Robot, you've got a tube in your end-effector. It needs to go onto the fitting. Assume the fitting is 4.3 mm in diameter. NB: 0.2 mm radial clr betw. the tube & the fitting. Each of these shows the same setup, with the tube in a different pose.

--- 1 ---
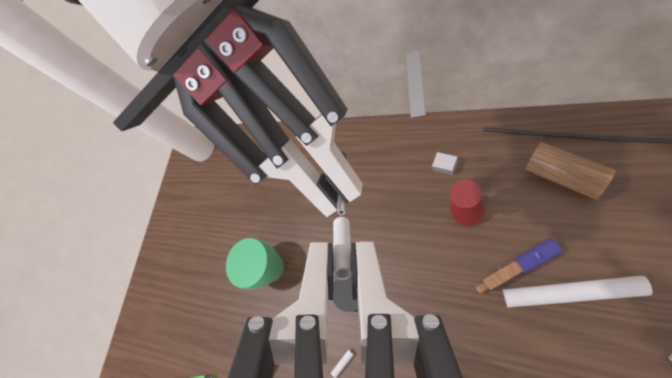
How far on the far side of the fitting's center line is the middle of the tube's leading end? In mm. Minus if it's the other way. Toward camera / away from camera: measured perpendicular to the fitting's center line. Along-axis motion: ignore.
0.0
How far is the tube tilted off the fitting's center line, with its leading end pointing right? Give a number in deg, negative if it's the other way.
0
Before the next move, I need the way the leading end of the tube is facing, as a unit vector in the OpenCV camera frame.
[0.00, -0.56, 0.83]
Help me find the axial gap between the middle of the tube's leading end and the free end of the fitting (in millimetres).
7.6 mm

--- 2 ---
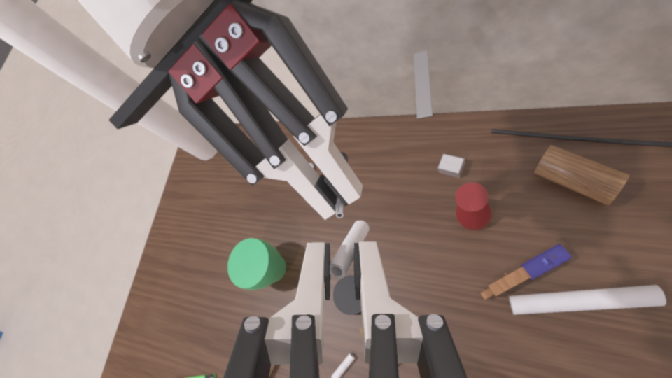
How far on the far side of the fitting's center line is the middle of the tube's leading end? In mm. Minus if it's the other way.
3.4
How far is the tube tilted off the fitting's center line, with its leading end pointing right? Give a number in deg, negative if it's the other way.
21
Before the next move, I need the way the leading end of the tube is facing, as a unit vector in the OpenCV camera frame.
[0.38, -0.48, 0.79]
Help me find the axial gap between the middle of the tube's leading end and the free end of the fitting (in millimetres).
4.0 mm

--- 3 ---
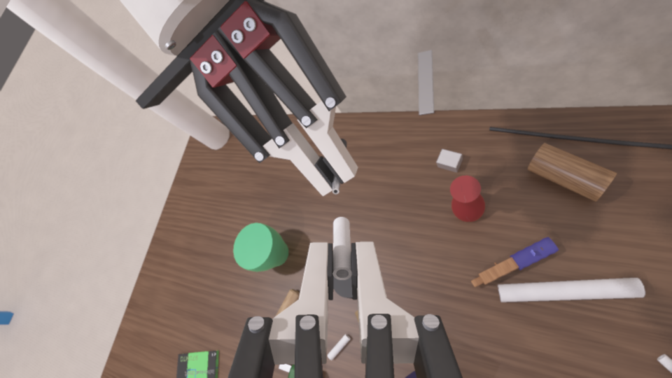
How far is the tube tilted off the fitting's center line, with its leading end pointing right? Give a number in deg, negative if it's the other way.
-4
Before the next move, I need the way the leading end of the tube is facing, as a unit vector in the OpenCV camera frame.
[0.00, -0.56, 0.83]
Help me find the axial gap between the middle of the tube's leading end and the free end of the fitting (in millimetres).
24.1 mm

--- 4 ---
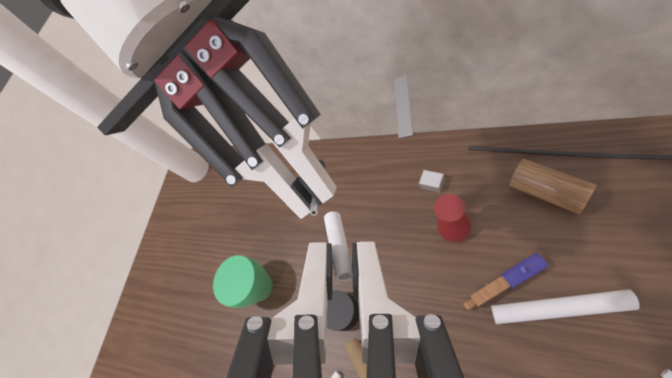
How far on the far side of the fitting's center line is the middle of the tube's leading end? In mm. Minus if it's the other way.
-6.4
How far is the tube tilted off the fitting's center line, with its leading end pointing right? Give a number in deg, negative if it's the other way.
-11
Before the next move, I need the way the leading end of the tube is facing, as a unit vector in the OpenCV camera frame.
[-0.17, -0.72, 0.68]
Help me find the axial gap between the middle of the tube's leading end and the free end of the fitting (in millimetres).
11.7 mm

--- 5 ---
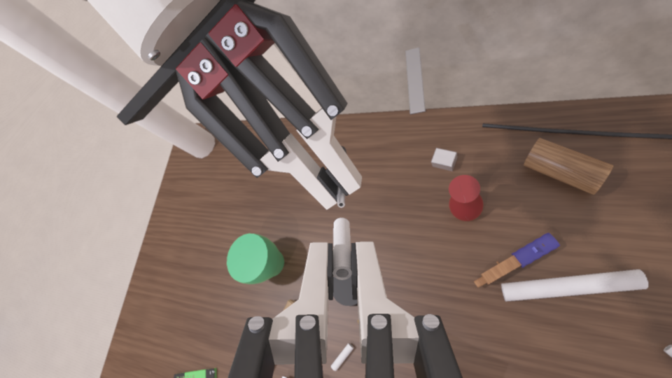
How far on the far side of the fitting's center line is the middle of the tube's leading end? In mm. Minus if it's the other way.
1.8
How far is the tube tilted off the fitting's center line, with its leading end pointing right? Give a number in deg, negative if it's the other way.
0
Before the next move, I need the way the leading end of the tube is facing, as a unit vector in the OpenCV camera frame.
[0.01, -0.54, 0.84]
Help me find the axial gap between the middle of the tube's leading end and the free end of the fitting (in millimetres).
11.9 mm

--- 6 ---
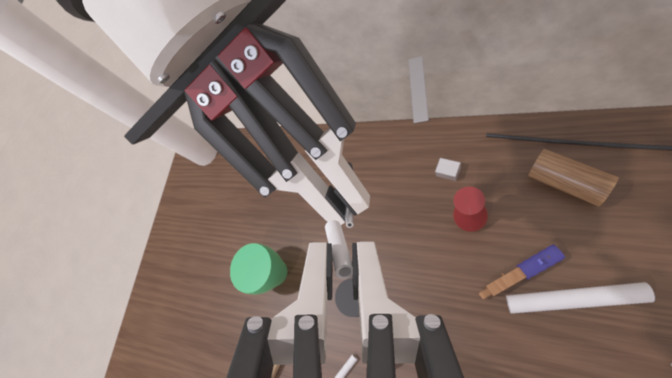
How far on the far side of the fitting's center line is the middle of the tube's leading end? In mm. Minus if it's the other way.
-4.6
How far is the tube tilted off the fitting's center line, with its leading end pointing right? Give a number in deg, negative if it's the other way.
-9
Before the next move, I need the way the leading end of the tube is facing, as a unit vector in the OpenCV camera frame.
[-0.16, -0.48, 0.86]
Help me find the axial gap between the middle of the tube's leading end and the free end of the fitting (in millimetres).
6.2 mm

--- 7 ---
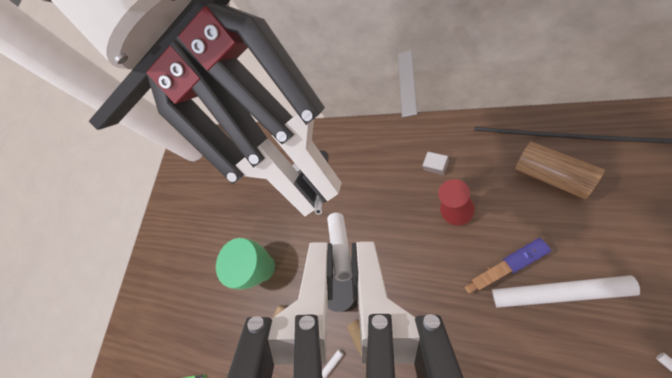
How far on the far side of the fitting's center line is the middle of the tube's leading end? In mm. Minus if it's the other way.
-2.5
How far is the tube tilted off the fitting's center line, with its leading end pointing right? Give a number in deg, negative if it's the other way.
-7
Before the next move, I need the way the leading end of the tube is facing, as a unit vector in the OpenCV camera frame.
[-0.11, -0.68, 0.72]
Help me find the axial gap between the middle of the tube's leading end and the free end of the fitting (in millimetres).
7.1 mm
